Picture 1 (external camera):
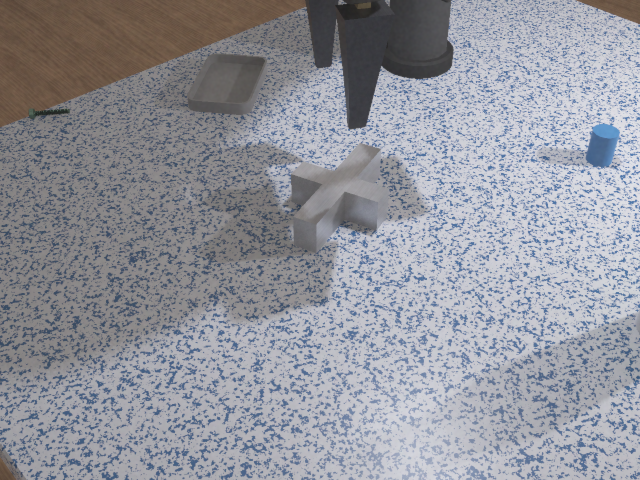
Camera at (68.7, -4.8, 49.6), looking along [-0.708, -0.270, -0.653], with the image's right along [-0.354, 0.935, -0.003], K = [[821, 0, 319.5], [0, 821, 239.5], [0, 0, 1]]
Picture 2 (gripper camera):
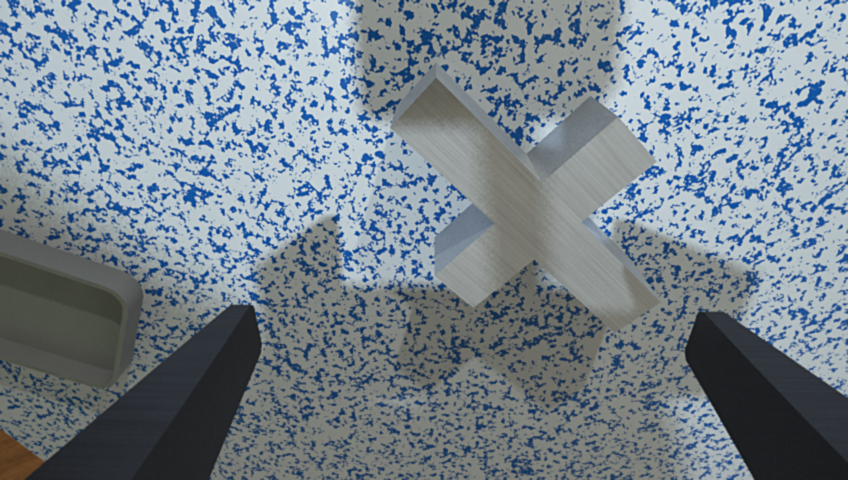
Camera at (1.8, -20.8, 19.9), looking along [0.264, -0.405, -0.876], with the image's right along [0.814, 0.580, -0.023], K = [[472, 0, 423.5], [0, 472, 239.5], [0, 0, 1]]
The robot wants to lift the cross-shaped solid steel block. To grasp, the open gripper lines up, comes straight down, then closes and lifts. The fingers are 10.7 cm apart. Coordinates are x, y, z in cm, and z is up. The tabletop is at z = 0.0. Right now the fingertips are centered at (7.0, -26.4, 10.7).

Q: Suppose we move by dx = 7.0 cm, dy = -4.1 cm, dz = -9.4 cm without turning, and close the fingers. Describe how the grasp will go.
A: The fingers miss it, and close on air.

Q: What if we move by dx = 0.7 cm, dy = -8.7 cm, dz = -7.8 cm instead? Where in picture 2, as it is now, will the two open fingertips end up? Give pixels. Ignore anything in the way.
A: (245, 342) and (472, 346)

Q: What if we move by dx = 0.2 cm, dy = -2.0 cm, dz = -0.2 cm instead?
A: (234, 368) and (631, 375)
